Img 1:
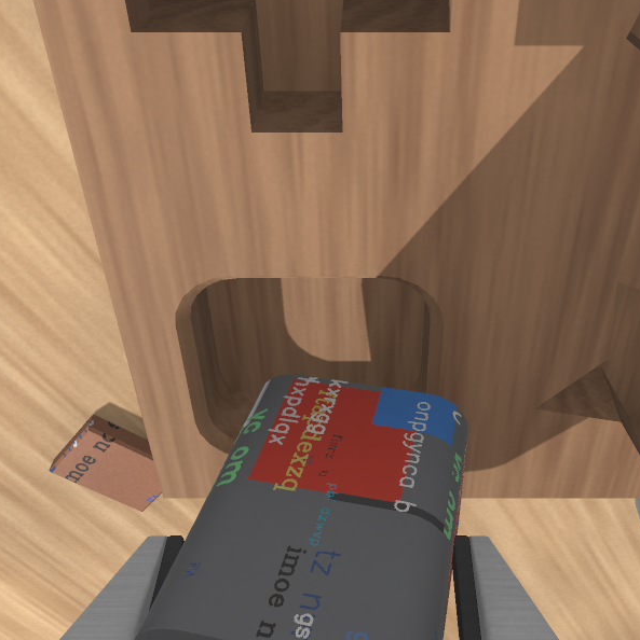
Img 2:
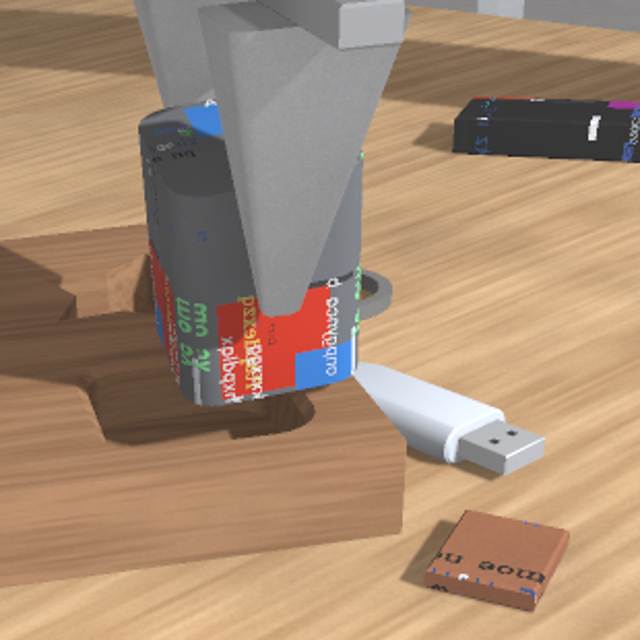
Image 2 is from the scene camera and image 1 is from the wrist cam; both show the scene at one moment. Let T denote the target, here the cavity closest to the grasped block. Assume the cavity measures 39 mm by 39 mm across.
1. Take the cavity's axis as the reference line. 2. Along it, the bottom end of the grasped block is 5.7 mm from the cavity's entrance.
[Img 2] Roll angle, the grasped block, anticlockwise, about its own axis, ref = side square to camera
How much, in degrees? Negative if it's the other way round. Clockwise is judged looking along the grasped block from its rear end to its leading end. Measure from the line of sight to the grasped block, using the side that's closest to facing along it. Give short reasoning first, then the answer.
Across its leading end, its midline runs from [168, 361] to [338, 327]
Square to the camera, that would run from [166, 348] to [343, 339]
So it's rolled about 14° anticlockwise
Final answer: 14
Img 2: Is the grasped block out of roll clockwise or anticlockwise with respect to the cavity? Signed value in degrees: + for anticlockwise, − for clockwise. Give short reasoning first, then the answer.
Across its leading end, its midline runs from [168, 361] to [338, 327]
Matched to the cavity, that would run from [168, 361] to [338, 327]
So it's rolled about 0°
Final answer: 0
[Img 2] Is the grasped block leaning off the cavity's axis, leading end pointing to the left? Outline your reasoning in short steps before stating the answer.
Leading end at [253, 344]
10 mm back along its center line: [252, 303]
If it were straight, that would be at [253, 297]
The difference has a component of 1.7 px to the left
At about 5.07 px/mm, that's 1.7 / 5.07 = 0.3 mm
Its rear end leans asin(0.3 / 10) = 2° that way, so its leading end points to the right
Final answer: no
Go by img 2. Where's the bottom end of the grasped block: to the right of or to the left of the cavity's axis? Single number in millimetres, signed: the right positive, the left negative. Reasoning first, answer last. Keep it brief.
Leading end at [253, 344], cavity at [191, 394]
Gap along the axis ≈ 5.7 mm
Pushed straight in, it lands at [254, 369]
Its miss has a component of 62.8 px to the right
Scale that way ≈ 4.97 px/mm
Offset = 62.8 / 4.97 = 12.6 mm
Final answer: 12.6
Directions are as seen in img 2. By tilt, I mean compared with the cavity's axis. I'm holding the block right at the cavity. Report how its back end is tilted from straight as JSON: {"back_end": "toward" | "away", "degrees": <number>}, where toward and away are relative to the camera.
{"back_end": "toward", "degrees": 13}
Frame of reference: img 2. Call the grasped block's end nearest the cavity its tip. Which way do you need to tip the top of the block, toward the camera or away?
away
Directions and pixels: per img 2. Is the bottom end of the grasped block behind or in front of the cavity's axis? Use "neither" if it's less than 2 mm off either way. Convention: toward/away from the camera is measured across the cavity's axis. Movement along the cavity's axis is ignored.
behind
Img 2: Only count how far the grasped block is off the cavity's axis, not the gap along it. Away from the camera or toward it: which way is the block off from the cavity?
away
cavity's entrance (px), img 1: [312, 376]
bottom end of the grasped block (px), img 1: [361, 461]
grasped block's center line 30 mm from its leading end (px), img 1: [315, 617]
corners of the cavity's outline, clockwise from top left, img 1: [180, 286], [433, 286], [423, 452], [212, 452]
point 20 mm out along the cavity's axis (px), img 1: [304, 473]
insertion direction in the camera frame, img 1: [0.00, -0.58, 0.81]
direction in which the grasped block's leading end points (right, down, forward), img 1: [0.21, -0.50, 0.84]
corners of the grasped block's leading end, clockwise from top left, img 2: [150, 314], [312, 281], [367, 377], [188, 412]
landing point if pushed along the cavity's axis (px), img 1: [362, 436]
